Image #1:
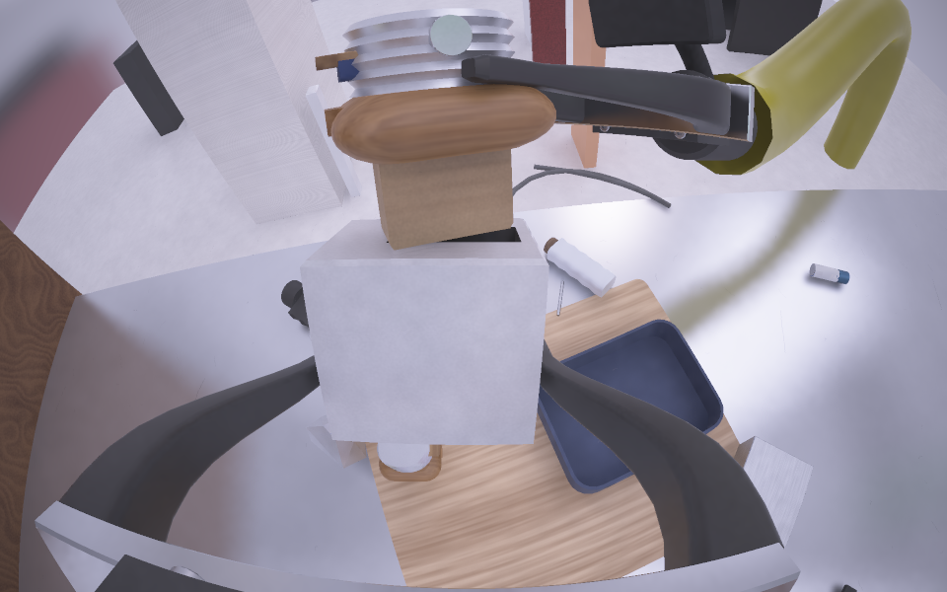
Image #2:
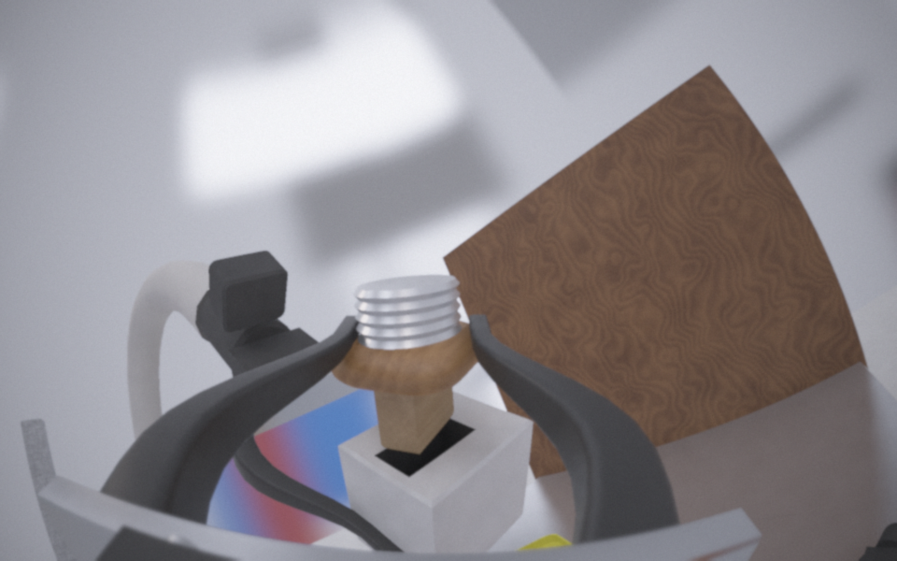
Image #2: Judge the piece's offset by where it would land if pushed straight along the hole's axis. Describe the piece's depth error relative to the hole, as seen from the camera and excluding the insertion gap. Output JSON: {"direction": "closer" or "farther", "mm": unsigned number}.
{"direction": "farther", "mm": 4}
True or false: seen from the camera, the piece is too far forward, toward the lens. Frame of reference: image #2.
False
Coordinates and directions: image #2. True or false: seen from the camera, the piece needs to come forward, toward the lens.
True
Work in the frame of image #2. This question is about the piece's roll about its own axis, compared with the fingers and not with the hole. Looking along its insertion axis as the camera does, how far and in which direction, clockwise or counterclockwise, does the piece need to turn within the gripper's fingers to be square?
It needs to turn 21° counterclockwise in the fingers.
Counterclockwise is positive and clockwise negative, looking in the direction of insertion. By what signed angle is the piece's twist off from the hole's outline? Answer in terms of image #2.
+19°
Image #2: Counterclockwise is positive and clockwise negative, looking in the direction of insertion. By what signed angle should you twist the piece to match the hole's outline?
-19°
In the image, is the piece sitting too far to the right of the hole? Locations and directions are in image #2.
No
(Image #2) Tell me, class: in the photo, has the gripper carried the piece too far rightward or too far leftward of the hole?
It has carried it too far leftward.
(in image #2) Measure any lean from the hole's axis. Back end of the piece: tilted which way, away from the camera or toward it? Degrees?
Away from the camera, 7°
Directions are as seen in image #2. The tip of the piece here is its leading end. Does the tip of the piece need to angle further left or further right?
Further left
